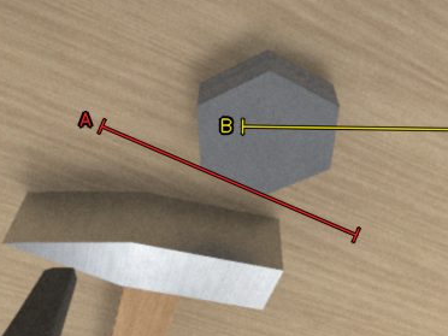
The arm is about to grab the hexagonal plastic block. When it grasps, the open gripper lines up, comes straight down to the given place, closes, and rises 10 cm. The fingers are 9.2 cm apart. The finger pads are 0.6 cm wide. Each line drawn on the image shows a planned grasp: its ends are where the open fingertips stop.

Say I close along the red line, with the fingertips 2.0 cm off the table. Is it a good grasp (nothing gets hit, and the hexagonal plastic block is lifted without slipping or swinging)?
No.
